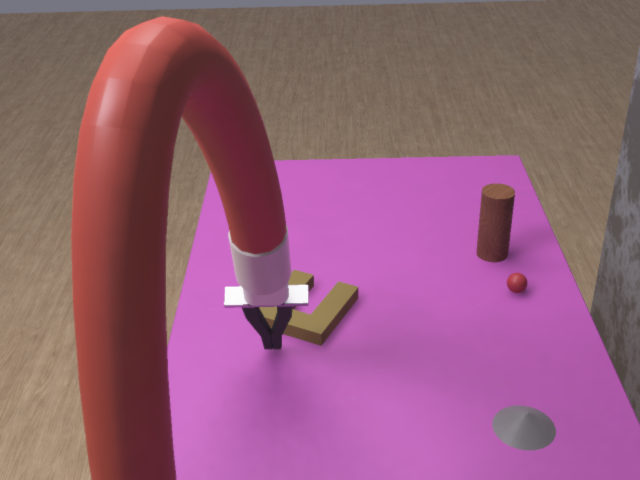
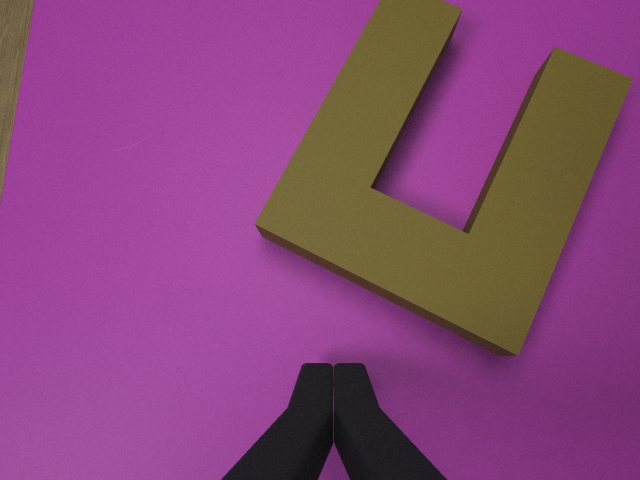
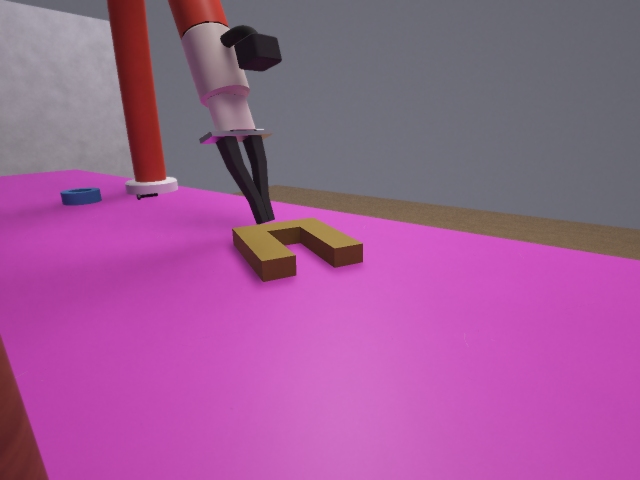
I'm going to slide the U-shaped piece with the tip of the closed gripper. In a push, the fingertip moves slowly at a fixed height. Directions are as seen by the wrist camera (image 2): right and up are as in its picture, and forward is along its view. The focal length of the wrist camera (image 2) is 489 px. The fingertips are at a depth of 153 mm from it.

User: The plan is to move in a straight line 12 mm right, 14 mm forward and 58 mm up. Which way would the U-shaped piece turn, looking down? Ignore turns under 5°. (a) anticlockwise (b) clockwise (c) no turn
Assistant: b
